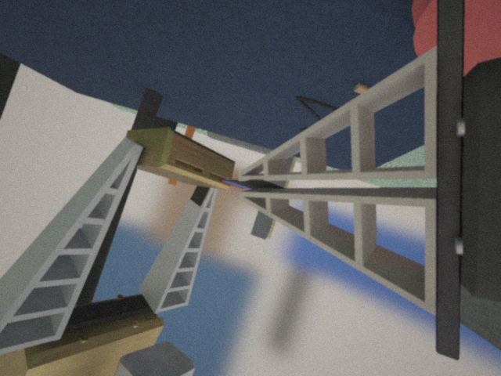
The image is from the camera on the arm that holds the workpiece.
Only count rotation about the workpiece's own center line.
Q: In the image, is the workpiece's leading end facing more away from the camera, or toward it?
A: away
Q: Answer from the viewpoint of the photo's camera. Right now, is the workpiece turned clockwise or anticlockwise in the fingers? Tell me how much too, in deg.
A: clockwise, 21.2 degrees
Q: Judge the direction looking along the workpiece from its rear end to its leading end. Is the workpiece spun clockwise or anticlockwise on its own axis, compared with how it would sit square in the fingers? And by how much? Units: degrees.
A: clockwise, 21.2 degrees
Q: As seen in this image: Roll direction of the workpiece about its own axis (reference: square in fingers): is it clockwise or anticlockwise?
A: clockwise
